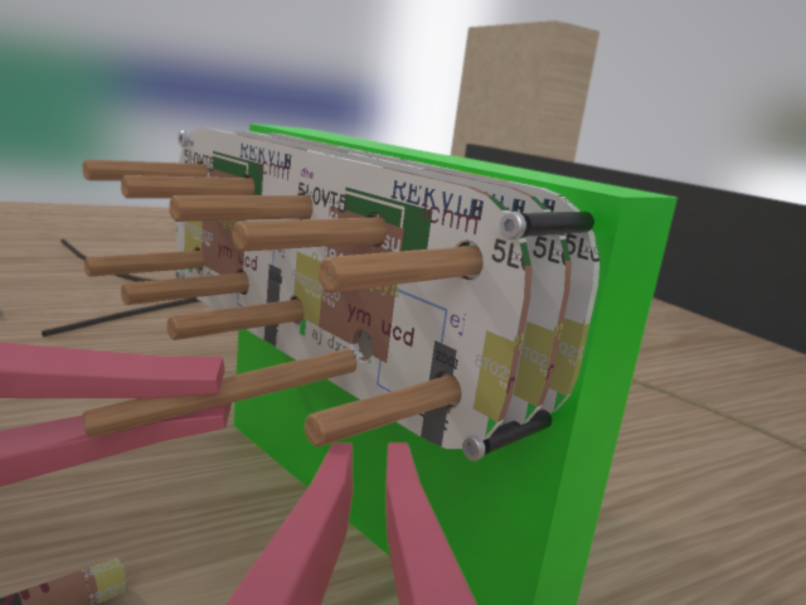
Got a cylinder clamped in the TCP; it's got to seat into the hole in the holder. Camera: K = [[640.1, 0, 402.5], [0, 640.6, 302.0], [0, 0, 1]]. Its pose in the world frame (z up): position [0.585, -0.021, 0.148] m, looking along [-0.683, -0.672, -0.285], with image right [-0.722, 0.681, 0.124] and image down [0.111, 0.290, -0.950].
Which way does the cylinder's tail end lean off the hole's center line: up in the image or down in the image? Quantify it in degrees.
1 degree down

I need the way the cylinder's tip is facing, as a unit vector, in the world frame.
[-0.92, 0.34, 0.21]
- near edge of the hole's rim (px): [371, 343]
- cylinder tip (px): [353, 359]
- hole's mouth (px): [361, 345]

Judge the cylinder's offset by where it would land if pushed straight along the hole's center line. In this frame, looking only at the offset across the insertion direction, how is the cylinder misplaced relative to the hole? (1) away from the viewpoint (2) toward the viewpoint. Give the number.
1

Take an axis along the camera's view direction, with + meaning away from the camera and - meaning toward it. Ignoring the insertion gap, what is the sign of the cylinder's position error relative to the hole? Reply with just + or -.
+
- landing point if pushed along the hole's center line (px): [360, 358]
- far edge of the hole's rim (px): [351, 347]
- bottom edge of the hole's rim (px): [364, 361]

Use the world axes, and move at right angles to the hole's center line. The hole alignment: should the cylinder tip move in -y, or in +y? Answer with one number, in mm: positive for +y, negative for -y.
0
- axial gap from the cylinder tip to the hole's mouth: 2 mm

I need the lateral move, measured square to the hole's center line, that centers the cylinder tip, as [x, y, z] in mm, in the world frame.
[0.0, 0.0, 3.7]

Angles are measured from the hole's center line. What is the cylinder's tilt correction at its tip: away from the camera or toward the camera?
The tip needs 24° away from the camera.

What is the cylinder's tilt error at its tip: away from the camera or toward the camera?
The tip is off by 24° toward the camera.
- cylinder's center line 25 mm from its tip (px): [260, 382]
